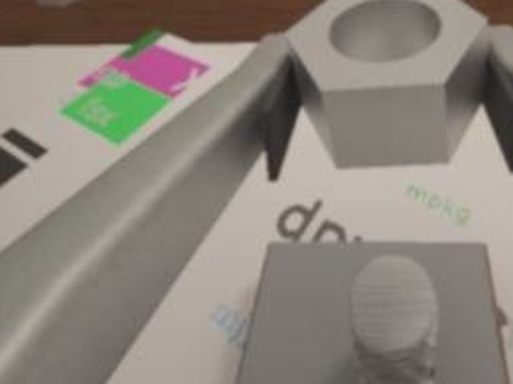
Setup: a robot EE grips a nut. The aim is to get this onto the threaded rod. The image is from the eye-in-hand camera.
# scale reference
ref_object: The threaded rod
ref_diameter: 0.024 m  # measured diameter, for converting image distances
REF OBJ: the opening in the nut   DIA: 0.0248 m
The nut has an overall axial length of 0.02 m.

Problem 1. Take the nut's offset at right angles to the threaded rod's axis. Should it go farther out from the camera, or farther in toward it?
Farther in toward the camera, 16 mm.
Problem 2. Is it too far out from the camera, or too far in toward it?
Too far out from the camera, 16 mm.
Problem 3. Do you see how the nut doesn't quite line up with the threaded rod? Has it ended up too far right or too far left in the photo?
It's ended up too far right.
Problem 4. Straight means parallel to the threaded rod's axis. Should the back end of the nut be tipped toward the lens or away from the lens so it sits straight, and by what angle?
Toward the lens, 4°
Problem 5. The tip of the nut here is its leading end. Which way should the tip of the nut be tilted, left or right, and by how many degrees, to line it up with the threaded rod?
Left, 4 degrees
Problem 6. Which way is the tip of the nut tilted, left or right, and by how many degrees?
Right, 4 degrees
